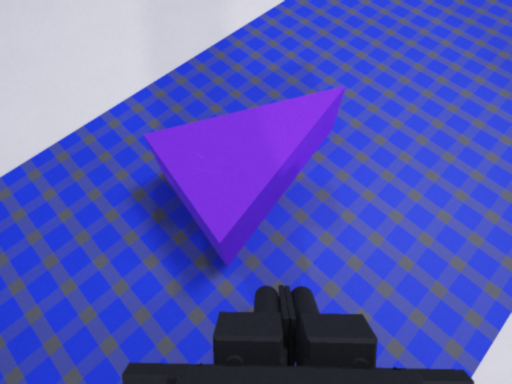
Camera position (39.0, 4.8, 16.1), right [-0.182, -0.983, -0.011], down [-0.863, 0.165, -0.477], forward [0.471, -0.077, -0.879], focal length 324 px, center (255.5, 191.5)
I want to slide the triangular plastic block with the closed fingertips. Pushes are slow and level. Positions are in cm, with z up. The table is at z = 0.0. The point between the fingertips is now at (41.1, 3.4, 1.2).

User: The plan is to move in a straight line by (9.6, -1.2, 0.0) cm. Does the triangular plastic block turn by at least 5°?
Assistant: Yes

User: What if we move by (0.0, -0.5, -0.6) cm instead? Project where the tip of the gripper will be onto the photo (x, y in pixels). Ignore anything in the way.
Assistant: (292, 308)

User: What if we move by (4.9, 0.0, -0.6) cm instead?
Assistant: (261, 212)

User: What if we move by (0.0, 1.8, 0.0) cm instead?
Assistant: (243, 315)
